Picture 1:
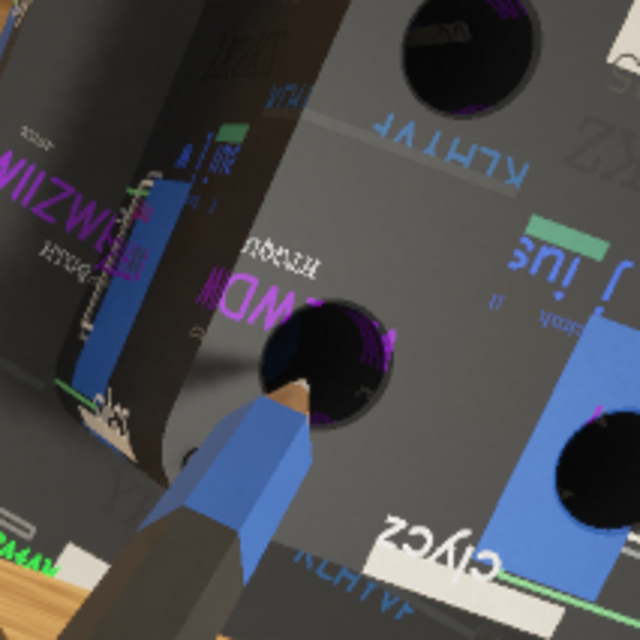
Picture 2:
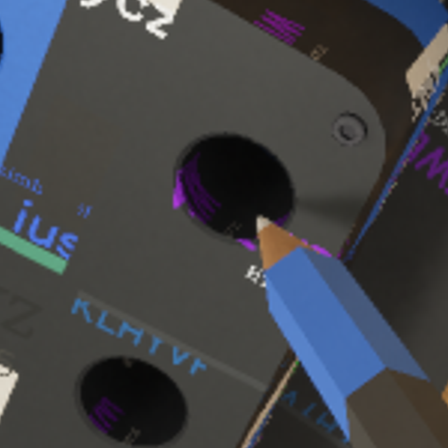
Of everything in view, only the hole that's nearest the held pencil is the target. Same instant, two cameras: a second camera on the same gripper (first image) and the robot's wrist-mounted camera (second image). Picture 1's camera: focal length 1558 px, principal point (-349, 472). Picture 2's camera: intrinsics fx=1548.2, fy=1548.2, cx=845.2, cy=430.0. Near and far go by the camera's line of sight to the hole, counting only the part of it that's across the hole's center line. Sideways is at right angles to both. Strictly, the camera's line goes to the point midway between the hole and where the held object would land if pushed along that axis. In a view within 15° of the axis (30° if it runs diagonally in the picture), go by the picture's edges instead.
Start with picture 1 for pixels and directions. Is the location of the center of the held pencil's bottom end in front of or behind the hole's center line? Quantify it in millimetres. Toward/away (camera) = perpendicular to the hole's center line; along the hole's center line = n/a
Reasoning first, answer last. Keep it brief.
Picture 1: leading end at (302, 383), hole at (325, 365)
Picture 2: leading end at (260, 220), hole at (234, 190)
Let g be the gap along the axis, d the offset away from picture 1's camera, and s the offset downward in picture 1
s ≈ 2.7 mm
In picture 1 it looks -1.4 mm out along the axis: 0.41 g + 0.91 d - 0.02 s = -1.4
In picture 2 it looks 4.4 mm across the axis (right is positive): -0.98 d - 0.2 s = 4.4
Solving: g = 7.9 mm, d = -5.0 mm
So: in front, 5.0 mm
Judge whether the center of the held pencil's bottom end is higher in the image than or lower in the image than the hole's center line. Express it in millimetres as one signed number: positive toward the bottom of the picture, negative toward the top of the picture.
2.7
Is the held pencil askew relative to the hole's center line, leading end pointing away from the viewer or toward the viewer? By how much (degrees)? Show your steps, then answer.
Leading end at (302, 383)
50 mm back along its center line: (200, 542)
If it were straight, that would be at (557, 492)
The difference has a component of 251.3 px toward the viewer
At about 12.12 px/mm, that's 251.3 / 12.12 = 20.7 mm
Its tail end leans asin(20.7 / 50) = 24° that way, so its leading end points away from the viewer
So: away, 24 degrees
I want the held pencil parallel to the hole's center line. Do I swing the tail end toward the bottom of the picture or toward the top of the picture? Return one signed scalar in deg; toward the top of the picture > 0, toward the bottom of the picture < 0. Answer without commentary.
17
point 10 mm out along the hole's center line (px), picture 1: (364, 380)
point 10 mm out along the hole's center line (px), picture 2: (206, 221)
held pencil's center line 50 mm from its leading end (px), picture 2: (378, 394)
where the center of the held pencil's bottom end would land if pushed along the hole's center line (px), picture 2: (281, 195)
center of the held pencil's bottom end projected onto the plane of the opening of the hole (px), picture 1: (274, 371)
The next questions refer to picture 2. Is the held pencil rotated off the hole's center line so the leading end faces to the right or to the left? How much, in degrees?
left, 31 degrees
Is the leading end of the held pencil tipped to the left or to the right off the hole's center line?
left
